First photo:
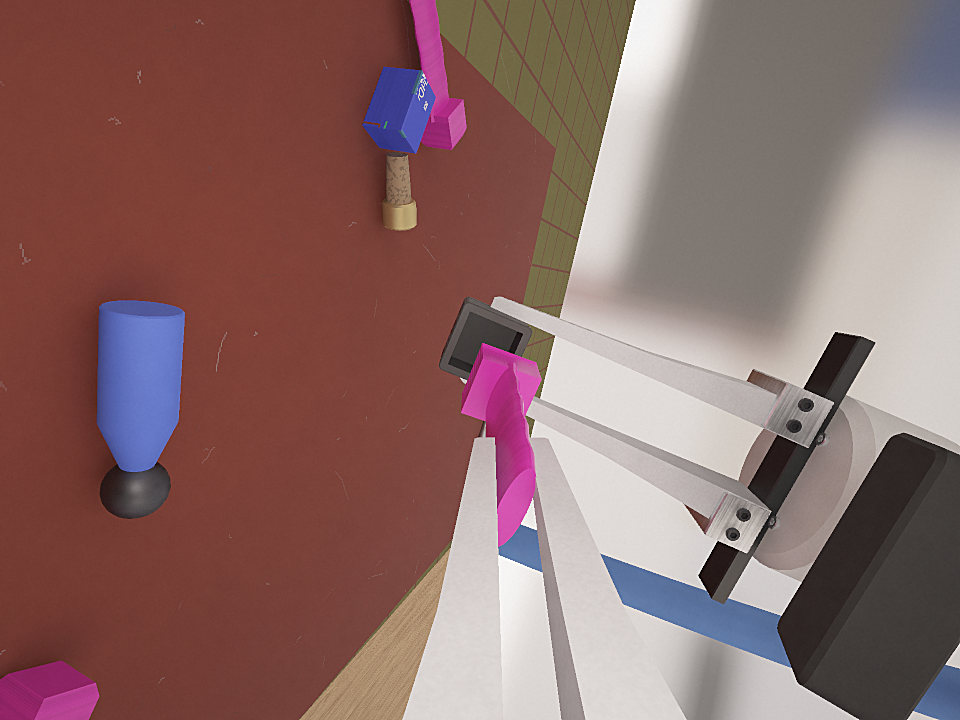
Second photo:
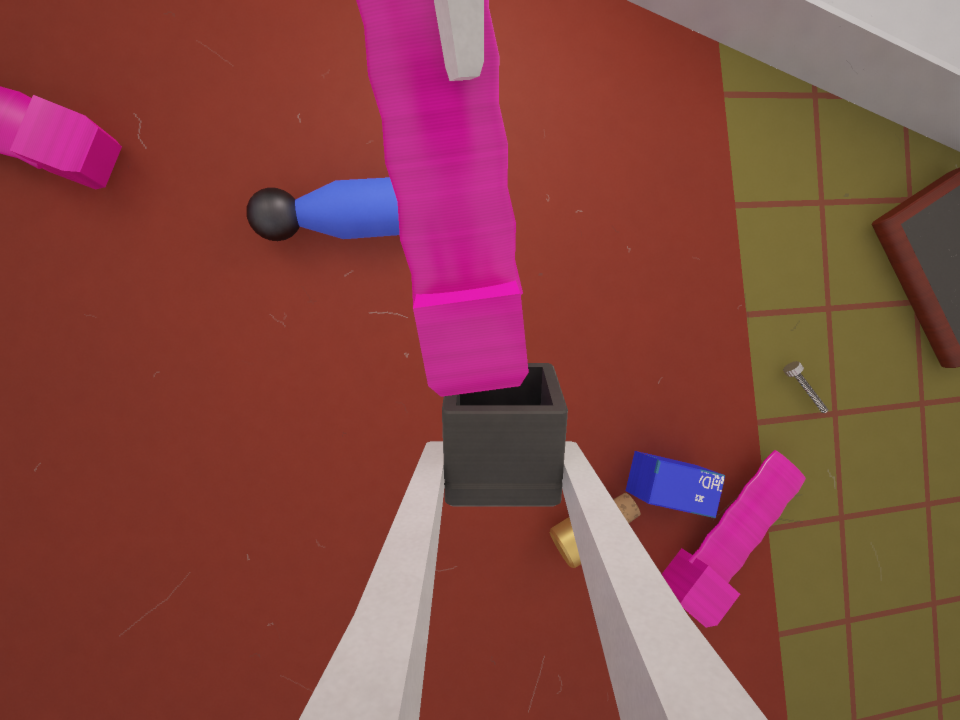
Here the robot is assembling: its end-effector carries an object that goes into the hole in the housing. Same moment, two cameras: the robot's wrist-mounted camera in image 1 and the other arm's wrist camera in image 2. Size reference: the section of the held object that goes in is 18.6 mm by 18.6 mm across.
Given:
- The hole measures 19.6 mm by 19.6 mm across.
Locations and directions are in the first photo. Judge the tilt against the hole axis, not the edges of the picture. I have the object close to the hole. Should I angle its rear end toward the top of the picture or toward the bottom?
Top

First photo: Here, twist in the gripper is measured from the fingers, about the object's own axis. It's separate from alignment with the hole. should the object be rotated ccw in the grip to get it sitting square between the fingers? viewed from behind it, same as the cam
yes

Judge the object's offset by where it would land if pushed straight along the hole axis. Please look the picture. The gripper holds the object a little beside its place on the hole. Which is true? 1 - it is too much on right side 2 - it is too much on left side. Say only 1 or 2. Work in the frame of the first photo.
1

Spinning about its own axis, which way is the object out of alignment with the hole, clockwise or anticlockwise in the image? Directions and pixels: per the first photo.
It's out anticlockwise.

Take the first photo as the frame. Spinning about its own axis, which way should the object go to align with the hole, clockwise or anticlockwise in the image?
It should go clockwise.

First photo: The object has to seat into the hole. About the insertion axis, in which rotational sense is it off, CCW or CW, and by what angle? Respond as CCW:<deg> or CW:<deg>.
CCW:2

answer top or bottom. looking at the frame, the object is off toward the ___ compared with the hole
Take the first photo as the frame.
bottom

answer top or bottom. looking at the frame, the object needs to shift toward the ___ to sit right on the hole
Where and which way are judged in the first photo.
top
